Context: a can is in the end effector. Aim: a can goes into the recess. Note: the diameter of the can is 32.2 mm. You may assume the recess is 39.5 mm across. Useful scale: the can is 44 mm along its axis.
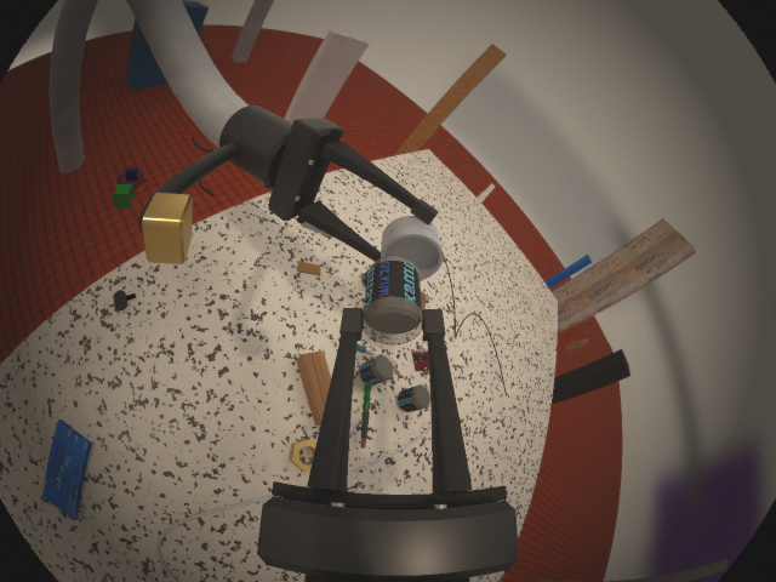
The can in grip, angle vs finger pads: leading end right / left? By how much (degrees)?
0°
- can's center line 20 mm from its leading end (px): (393, 296)
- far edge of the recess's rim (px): (411, 279)
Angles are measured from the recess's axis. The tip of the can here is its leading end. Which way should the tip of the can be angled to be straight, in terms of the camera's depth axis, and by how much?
Toward the camera, 3°
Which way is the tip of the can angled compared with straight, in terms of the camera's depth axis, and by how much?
Away from the camera, 3°
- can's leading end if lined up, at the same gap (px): (413, 280)
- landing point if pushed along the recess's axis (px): (393, 252)
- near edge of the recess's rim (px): (411, 237)
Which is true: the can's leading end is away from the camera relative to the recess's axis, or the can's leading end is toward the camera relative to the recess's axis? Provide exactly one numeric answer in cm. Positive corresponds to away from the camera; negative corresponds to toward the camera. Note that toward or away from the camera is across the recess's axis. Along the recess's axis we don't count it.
-0.68
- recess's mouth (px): (411, 259)
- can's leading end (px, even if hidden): (393, 273)
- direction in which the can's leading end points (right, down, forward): [0.02, -0.71, 0.70]
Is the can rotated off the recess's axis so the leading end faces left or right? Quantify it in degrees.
0°
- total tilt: 3°
